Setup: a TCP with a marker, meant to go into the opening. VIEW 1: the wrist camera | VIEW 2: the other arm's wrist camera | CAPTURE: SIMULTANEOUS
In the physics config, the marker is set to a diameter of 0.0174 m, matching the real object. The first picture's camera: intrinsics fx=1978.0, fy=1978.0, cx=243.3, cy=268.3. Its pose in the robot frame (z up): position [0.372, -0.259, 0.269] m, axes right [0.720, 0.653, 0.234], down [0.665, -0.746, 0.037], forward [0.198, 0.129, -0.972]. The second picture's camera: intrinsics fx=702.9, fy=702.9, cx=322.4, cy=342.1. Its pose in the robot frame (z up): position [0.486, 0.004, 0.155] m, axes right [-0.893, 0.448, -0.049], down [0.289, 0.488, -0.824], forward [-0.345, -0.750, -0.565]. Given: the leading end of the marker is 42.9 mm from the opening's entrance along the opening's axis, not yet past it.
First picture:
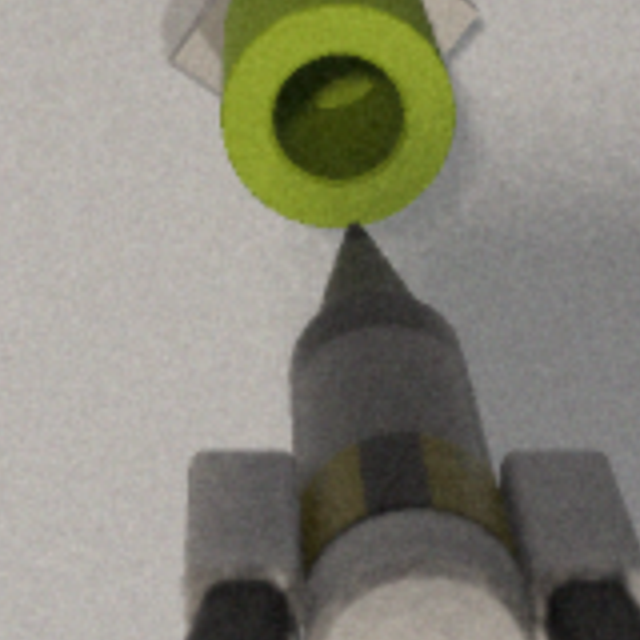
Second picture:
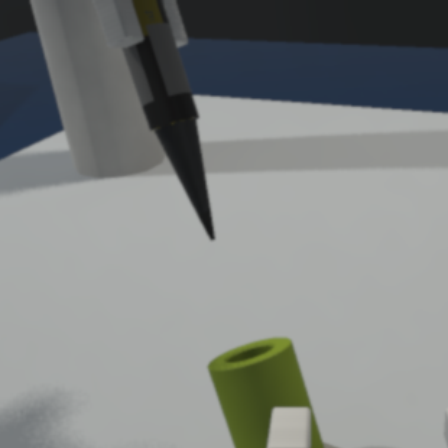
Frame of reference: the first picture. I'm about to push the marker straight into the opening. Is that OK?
Yes. It's lined up and straight, so guide it straight in.
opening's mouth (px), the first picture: (338, 119)
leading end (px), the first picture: (354, 228)
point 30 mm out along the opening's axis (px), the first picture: (349, 191)
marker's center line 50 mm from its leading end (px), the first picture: (383, 415)
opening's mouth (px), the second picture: (249, 352)
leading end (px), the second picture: (213, 240)
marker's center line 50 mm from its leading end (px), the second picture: (166, 96)
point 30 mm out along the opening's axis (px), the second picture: (224, 275)
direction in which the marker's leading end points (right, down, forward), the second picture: [0.28, 0.93, 0.24]
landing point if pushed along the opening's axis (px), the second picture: (249, 352)
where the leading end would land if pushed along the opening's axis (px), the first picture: (338, 119)
